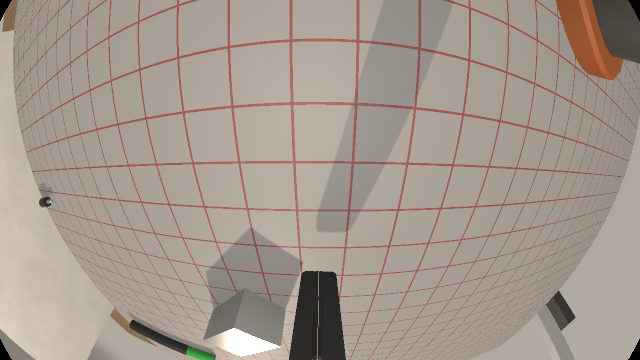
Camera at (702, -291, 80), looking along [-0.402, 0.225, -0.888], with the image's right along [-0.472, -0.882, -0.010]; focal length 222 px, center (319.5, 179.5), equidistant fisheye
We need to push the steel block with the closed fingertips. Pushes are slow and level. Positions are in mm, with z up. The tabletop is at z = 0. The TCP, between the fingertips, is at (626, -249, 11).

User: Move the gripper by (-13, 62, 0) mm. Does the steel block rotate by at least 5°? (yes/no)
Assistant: yes

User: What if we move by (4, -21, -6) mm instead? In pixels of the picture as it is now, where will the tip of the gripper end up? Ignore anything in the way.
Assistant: (354, 247)
